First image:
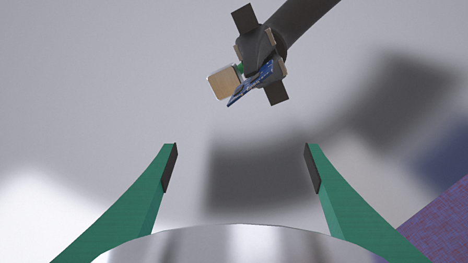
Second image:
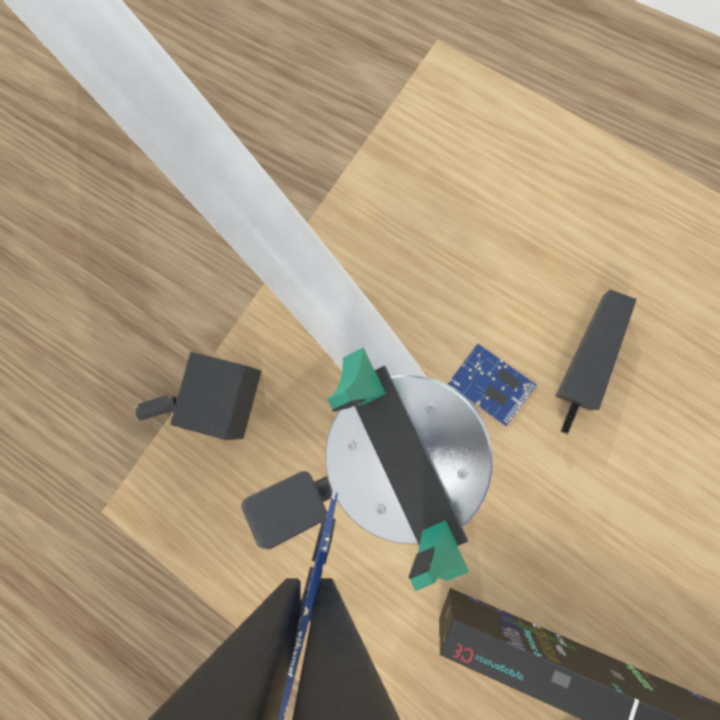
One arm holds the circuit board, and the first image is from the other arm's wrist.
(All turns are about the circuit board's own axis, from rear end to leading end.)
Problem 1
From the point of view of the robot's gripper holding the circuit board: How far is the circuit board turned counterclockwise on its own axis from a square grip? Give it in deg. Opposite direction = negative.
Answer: -14
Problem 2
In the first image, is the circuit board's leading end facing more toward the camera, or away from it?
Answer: toward
